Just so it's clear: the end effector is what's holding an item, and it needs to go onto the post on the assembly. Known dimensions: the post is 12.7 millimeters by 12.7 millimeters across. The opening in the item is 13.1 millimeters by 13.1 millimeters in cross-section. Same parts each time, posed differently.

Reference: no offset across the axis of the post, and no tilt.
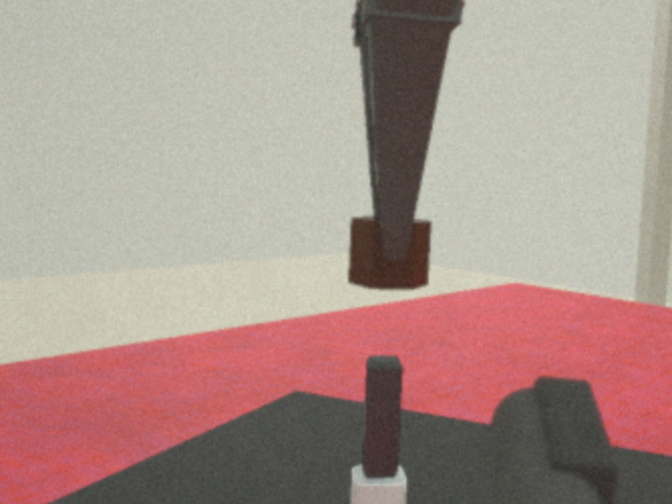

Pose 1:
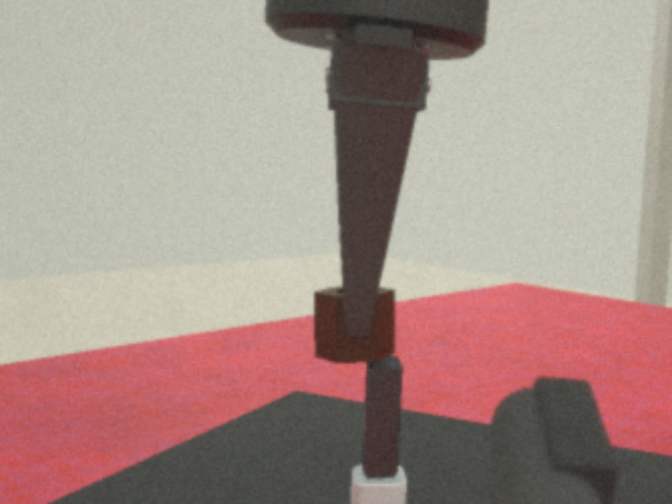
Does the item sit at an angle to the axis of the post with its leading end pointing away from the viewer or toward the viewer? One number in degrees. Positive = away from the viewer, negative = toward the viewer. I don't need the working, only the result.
-2
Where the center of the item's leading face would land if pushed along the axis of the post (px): (355, 358)
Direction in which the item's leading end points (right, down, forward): [0.00, 1.00, 0.06]

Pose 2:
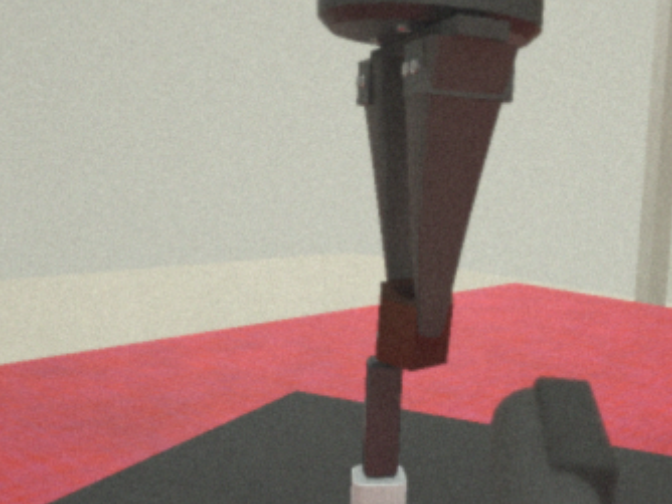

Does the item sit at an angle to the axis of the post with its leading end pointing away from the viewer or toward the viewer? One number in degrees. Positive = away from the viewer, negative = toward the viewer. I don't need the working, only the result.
13
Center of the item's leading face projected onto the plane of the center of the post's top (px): (410, 363)
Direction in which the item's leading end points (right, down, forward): [-0.11, 0.95, 0.30]

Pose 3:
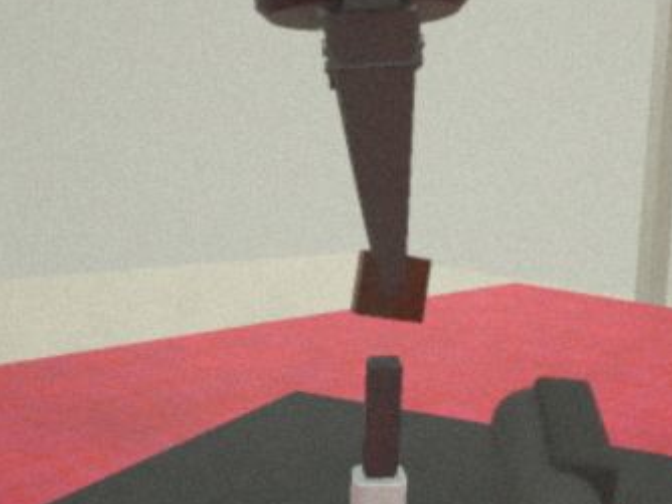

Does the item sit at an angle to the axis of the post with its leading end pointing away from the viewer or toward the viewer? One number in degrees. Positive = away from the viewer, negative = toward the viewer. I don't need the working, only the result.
-10
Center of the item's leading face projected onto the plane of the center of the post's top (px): (384, 353)
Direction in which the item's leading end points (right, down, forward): [-0.14, 0.99, -0.10]

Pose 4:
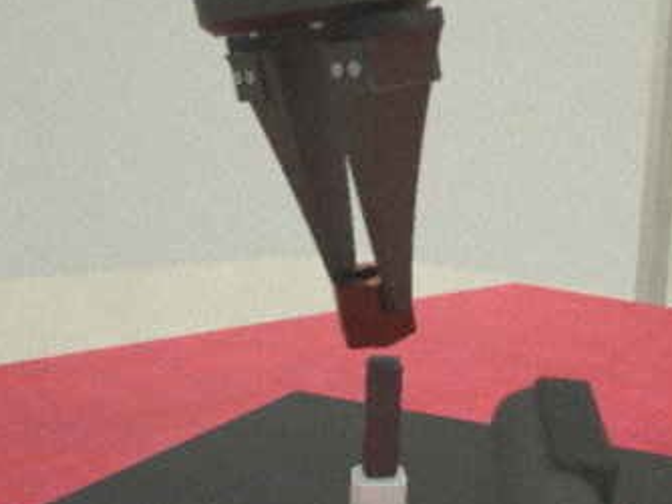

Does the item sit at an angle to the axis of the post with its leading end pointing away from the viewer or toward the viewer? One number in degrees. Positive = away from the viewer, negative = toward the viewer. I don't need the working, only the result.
10
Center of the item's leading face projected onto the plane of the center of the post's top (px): (378, 357)
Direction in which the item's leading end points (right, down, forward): [0.13, 0.95, 0.27]

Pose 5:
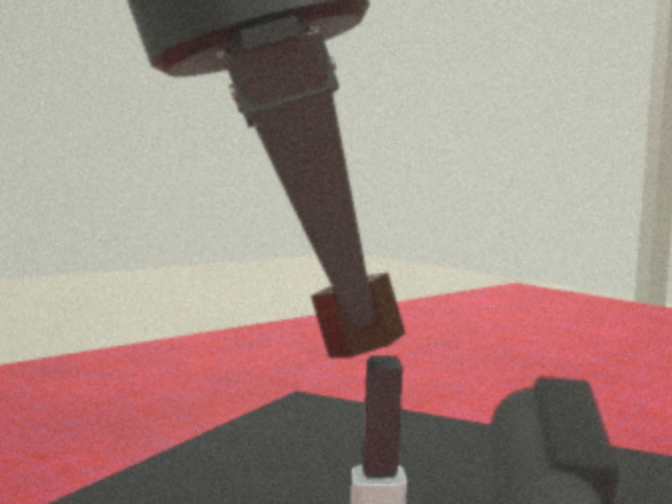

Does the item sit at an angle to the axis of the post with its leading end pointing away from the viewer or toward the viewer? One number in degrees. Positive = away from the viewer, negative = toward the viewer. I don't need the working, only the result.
-2
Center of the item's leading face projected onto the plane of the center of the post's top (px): (367, 358)
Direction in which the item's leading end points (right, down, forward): [0.27, 0.96, 0.08]

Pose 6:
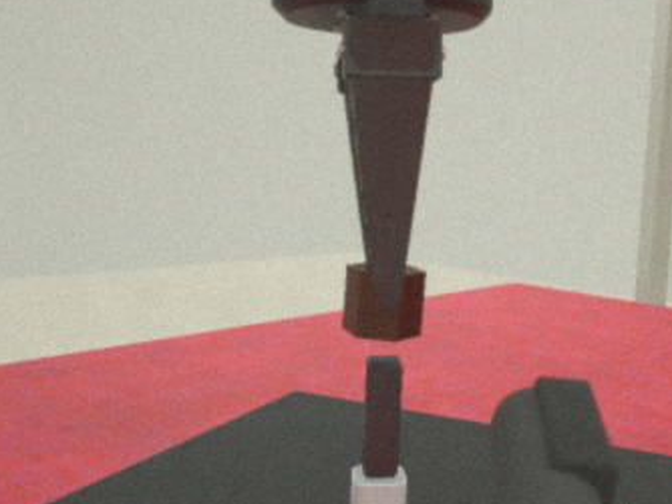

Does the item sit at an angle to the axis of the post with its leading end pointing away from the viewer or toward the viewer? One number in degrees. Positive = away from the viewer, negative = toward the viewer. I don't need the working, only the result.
1
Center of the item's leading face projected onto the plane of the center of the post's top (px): (380, 358)
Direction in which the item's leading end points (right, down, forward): [-0.09, 0.99, 0.10]
